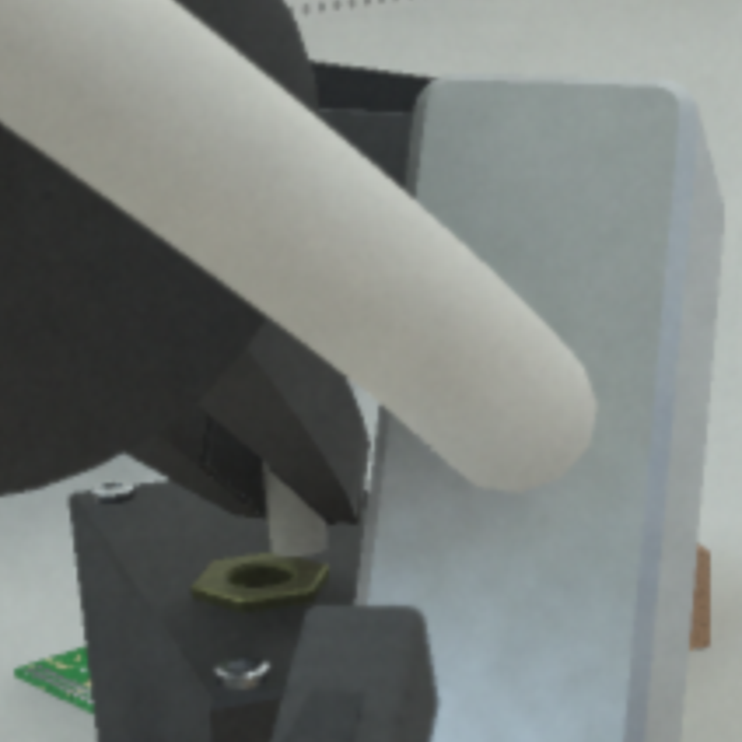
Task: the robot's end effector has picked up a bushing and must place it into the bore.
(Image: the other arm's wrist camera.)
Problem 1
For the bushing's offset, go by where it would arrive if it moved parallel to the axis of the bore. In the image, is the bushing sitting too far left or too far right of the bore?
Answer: Right

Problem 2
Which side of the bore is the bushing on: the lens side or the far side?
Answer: the far side
